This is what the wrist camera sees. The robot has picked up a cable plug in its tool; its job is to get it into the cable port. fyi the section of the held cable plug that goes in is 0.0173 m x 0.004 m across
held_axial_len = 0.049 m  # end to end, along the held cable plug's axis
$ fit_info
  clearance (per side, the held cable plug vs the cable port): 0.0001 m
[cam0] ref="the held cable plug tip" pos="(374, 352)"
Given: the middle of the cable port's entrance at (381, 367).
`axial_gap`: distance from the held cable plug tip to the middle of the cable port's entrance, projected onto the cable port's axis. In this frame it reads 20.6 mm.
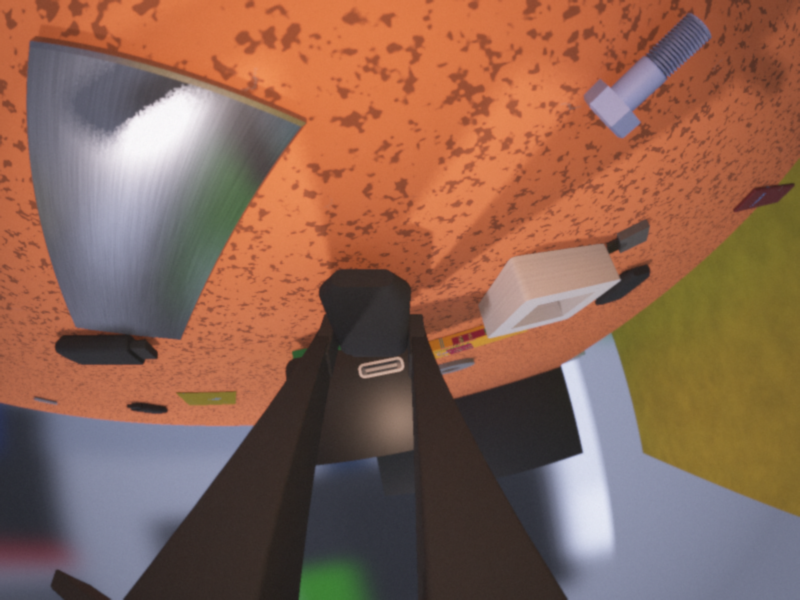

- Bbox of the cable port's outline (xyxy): [361, 359, 401, 375]
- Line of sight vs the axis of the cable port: 10°
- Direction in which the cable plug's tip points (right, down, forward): [0.00, 0.51, 0.86]
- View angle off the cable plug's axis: 21°
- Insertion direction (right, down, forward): [0.02, 0.37, 0.93]
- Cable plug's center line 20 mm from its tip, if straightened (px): (369, 338)
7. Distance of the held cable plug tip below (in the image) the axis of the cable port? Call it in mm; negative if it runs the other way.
-2.4
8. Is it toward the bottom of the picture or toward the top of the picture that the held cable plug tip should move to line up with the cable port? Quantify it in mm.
2.4 mm down
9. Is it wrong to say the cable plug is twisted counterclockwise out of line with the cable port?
Yes
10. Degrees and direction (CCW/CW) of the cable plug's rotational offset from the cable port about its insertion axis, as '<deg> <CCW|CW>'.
12 CW
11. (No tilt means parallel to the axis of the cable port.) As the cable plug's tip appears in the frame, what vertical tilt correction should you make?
Tip tilted up
